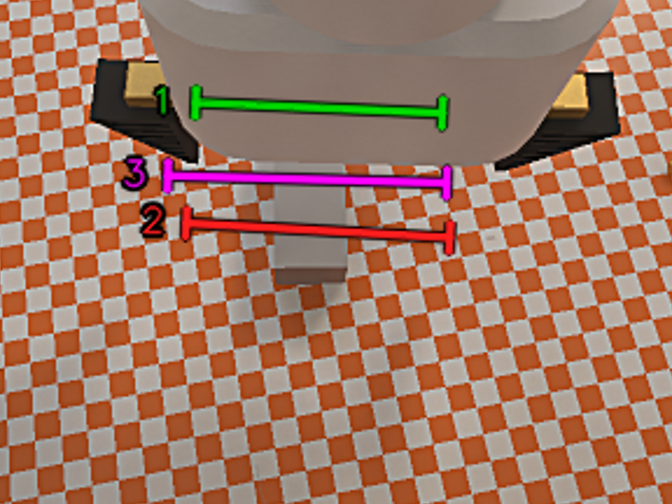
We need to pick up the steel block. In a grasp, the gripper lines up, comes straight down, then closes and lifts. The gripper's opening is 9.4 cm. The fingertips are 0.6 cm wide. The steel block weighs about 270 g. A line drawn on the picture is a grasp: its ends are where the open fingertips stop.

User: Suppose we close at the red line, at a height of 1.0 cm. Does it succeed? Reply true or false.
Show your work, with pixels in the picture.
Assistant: Open fingertips: [186, 223] and [449, 237]
Way in: clear.
The fingers overlap it by 1.4 cm from their tips.
Width at the pads: 2.4 cm
Once gripped, the pads press on it about 5° from head-on.
Weight: about 270 g
Center of mass: [309, 198], 1.1 cm horizontally from the middle of where it's gripped
The pads can hold that.
Answer: true
